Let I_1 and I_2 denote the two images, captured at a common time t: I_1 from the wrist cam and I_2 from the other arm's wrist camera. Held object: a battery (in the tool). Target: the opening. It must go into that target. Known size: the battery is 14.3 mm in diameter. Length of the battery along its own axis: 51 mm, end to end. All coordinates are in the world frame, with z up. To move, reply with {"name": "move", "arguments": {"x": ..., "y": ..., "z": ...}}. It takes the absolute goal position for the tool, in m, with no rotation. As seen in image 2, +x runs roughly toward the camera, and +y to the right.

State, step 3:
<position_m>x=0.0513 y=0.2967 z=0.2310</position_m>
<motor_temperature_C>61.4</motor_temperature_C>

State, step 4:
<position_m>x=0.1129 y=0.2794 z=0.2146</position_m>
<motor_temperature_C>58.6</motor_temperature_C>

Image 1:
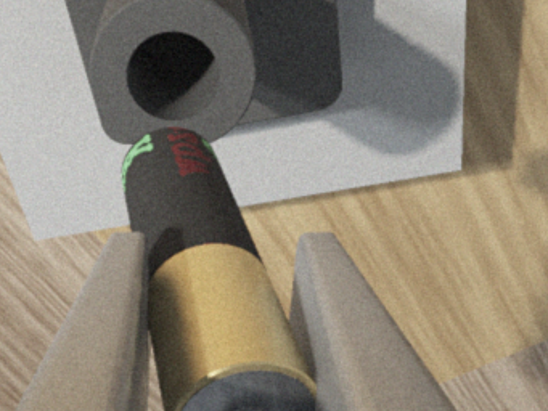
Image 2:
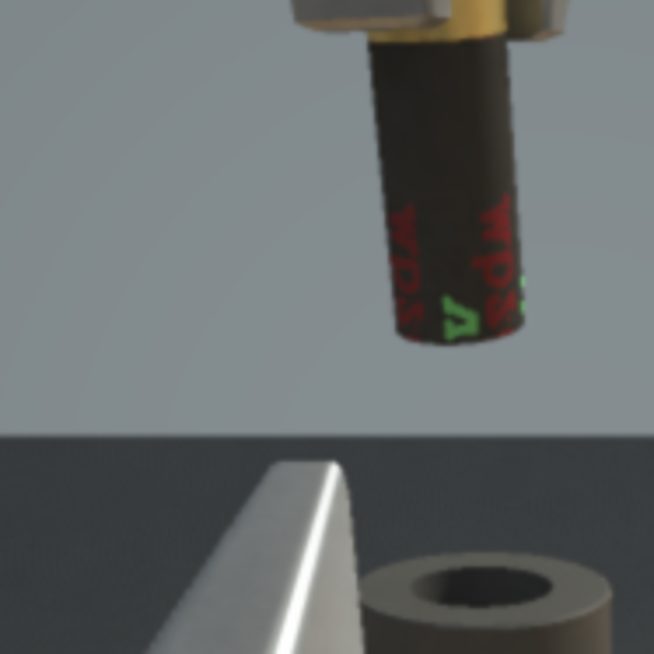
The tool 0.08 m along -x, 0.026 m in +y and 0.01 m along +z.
{"name": "move", "arguments": {"x": 0.0329, "y": 0.3054, "z": 0.2246}}
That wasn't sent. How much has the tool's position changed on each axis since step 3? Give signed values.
x=0.0616 y=-0.0173 z=-0.0164
